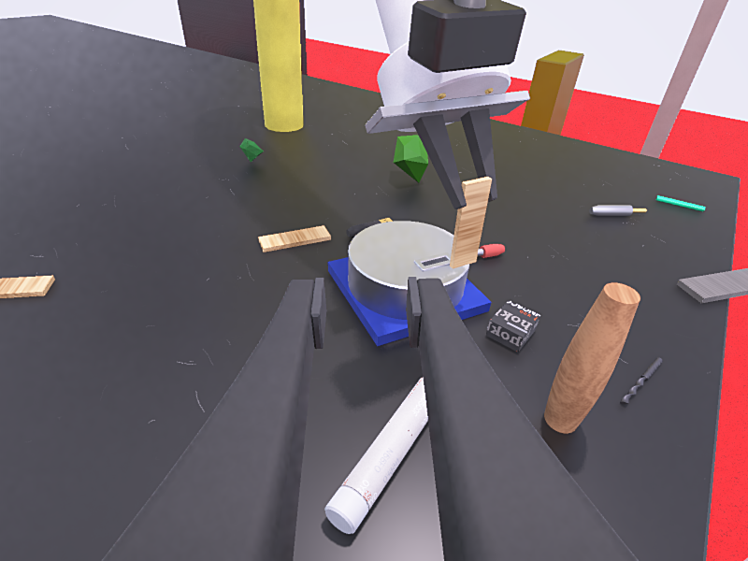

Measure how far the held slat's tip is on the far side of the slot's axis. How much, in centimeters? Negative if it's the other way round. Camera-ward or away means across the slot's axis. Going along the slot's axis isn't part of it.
-0.80

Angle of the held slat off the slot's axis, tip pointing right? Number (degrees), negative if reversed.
1

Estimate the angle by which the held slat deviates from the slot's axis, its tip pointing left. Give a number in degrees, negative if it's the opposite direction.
-1
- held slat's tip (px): (462,264)
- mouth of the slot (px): (435,260)
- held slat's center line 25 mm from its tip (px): (468,232)
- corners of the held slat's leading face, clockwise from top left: (449,266), (472,259), (476,262), (452,269)
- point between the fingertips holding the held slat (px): (476,204)
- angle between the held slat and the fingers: 40 deg
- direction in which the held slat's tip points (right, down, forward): [-0.02, 0.80, 0.60]
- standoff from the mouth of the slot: 0.63 cm
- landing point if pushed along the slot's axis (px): (461,271)
